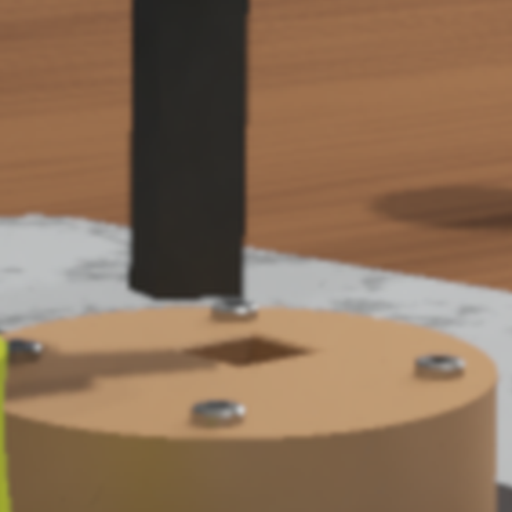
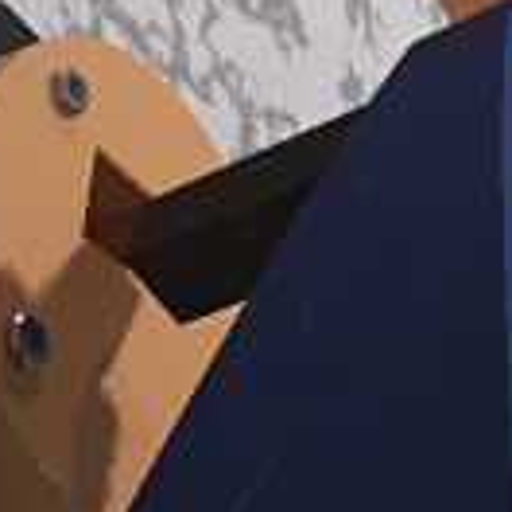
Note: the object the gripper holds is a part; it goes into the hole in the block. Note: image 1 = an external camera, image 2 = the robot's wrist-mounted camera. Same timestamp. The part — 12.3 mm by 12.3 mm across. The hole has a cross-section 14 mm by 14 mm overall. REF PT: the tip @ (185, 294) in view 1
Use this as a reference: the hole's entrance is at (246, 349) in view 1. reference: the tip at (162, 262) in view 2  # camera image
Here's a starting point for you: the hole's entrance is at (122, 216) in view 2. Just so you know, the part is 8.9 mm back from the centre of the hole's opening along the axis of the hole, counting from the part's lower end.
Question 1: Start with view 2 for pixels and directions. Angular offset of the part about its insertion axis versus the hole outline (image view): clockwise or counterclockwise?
clockwise
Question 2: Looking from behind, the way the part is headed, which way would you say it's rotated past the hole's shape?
Clockwise.
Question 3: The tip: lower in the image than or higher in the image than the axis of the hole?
lower
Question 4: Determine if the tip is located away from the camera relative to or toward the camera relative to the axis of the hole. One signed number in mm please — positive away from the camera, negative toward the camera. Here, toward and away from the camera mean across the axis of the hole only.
-7
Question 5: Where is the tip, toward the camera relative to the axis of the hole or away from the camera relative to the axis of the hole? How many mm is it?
7 mm toward
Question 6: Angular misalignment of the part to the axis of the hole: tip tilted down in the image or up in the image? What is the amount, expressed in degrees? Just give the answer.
6 deg down
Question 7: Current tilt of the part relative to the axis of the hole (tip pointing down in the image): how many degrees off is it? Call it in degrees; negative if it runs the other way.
6
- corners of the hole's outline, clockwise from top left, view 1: (173, 347), (252, 332), (319, 351), (239, 366)
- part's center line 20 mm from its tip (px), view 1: (188, 145)
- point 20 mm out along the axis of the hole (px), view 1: (247, 204)
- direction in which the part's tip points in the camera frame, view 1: [-0.02, 1.00, 0.08]
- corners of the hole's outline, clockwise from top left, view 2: (98, 148), (156, 199), (147, 283), (84, 234)
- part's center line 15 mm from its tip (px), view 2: (252, 225)
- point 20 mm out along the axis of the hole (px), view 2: (238, 181)
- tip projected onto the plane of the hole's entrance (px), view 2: (111, 276)
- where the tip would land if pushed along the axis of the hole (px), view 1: (185, 359)
